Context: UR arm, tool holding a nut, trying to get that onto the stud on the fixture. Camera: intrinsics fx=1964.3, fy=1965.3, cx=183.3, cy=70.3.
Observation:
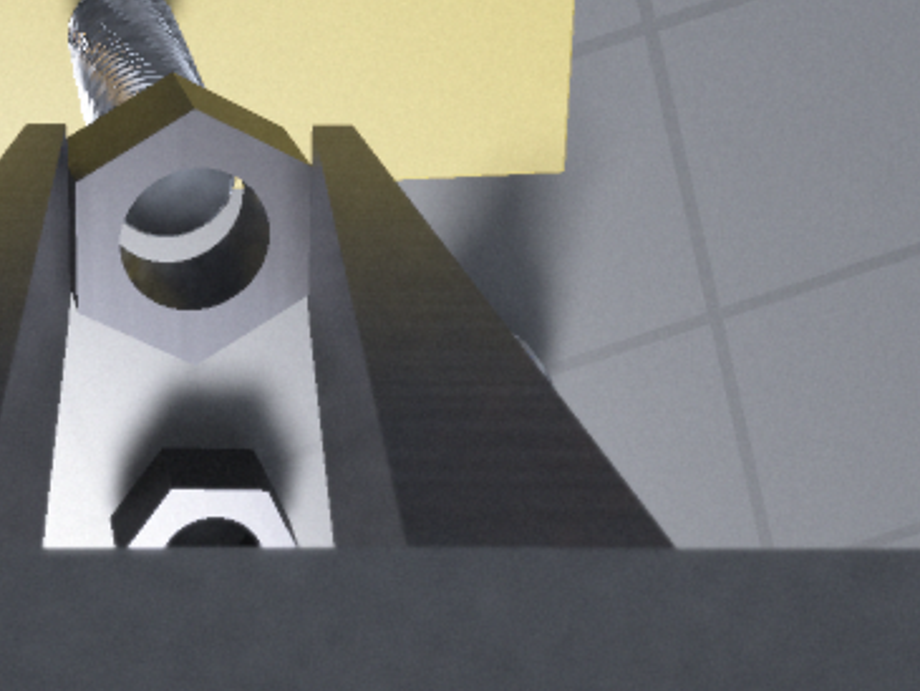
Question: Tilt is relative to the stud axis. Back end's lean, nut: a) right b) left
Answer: a
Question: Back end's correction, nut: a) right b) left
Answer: b
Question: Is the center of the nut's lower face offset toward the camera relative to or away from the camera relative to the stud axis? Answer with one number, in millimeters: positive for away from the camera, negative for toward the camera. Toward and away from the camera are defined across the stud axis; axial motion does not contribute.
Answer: +0.7
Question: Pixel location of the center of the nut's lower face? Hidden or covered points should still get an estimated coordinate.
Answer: (172, 195)
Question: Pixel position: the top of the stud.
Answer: (169, 177)
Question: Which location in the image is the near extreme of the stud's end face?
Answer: (149, 117)
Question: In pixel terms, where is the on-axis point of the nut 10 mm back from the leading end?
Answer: (194, 239)
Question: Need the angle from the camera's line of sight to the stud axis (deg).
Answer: 22
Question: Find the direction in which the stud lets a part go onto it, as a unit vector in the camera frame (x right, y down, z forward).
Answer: [-0.12, -0.30, 0.94]
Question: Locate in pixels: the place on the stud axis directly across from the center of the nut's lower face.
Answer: (172, 186)
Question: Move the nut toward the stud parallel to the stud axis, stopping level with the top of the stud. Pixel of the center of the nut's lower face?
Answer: (169, 185)
